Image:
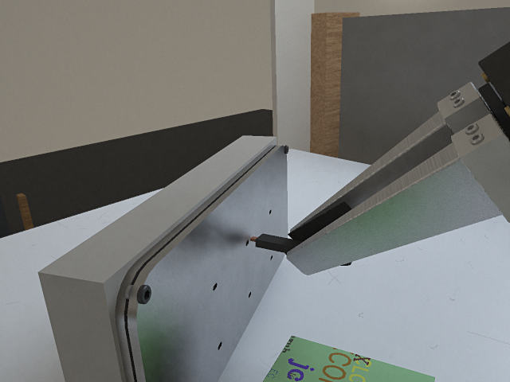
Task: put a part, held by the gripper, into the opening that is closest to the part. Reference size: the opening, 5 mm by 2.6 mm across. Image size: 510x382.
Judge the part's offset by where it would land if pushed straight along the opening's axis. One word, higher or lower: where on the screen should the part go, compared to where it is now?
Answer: lower
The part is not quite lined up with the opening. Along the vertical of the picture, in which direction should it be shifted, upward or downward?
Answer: Downward
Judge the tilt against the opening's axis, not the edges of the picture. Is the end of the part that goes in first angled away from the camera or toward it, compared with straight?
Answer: away
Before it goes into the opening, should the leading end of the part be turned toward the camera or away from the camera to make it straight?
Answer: toward
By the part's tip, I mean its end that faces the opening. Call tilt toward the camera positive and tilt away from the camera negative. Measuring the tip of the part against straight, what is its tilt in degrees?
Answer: -8°
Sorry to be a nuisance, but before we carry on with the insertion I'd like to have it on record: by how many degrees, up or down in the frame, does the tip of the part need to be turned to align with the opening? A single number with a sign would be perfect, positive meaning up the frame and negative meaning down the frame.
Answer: -4°
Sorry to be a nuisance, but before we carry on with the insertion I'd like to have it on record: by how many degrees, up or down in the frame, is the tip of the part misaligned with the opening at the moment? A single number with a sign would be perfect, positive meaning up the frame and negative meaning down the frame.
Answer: +4°
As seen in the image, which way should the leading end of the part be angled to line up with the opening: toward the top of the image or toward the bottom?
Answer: bottom
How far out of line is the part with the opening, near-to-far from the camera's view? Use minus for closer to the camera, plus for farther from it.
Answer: +5.9 mm
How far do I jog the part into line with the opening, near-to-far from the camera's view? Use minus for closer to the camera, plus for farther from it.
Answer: -5.9 mm
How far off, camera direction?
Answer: 5.9 mm too far from the camera.
